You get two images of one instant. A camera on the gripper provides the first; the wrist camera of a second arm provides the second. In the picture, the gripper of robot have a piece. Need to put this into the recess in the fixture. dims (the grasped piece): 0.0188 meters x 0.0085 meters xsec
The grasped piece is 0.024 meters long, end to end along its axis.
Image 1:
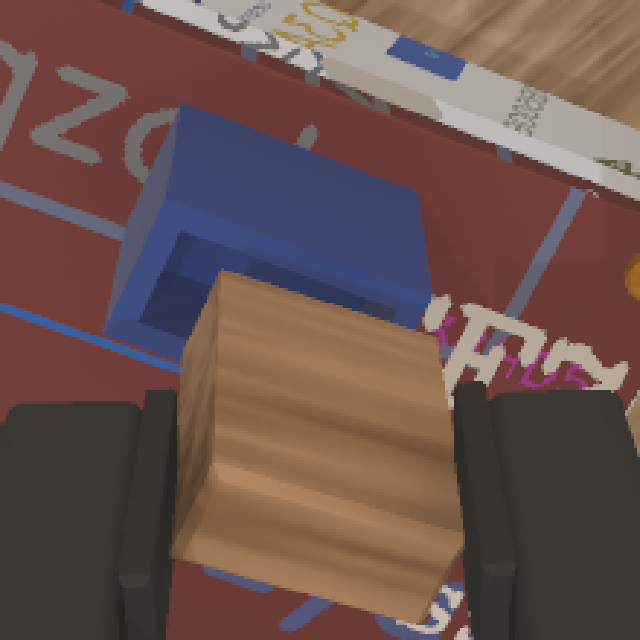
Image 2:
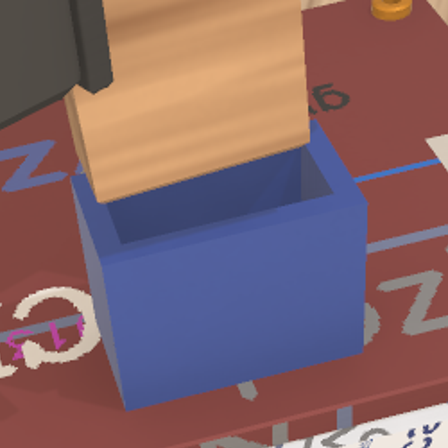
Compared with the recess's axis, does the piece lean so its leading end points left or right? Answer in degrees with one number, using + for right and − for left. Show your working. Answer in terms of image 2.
Leading end at (191, 154)
10 mm back along its center line: (175, 48)
If it were straight, that would be at (182, 49)
The difference has a component of 6.1 px left
At about 12.32 px/mm, that's 6.1 / 12.32 = 0.5 mm
Its rear end leans asin(0.5 / 10) = 3° that way, so its leading end points right
Final answer: 3
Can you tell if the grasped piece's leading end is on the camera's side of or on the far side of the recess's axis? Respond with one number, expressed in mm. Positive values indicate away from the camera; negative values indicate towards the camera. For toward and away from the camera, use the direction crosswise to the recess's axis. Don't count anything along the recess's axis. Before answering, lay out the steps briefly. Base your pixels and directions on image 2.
Image 2: leading end at (191, 154), recess at (213, 189)
Image 1: leading end at (310, 339), recess at (267, 315)
Let g be the gap along the axis, d the offset away from image 2's camera, and s the offset to the right in image 2
s ≈ -1.7 mm
In image 2 it looks 3.1 mm out along the axis: 0.81 g + 0.58 d + 0.01 s = 3.1
In image 1 it looks 3.5 mm across the axis (right is positive): -0.55 d - 0.83 s = 3.5
Solving: g = 6.6 mm, d = -3.8 mm
Final answer: -3.8
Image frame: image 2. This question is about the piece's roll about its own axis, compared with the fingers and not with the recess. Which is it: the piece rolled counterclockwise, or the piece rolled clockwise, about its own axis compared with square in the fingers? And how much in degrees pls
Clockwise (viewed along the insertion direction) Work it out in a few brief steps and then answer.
Across its leading end, its midline runs from (96, 181) to (286, 127)
Square in the fingers, that would run from (113, 200) to (266, 110)
So it's rolled about 23° clockwise
Final answer: 23° clockwise
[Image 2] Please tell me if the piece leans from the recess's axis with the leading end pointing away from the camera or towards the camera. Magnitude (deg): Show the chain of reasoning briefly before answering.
Leading end at (191, 154)
10 mm back along its center line: (175, 48)
If it were straight, that would be at (182, 49)
The difference has a component of 1.5 px away from the camera
At about 6.41 px/mm, that's 1.5 / 6.41 = 0.2 mm
Its rear end leans asin(0.2 / 10) = 1° that way, so its leading end points towards the camera
Final answer: 1° towards
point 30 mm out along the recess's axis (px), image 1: (257, 565)
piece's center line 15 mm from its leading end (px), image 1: (316, 466)
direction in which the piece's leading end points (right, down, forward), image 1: [-0.07, -0.37, 0.93]
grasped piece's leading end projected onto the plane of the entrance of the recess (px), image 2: (197, 215)
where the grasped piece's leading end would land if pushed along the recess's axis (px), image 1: (309, 294)
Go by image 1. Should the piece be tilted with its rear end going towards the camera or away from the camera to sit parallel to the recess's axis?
towards
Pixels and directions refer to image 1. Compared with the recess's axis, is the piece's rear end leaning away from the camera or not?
yes
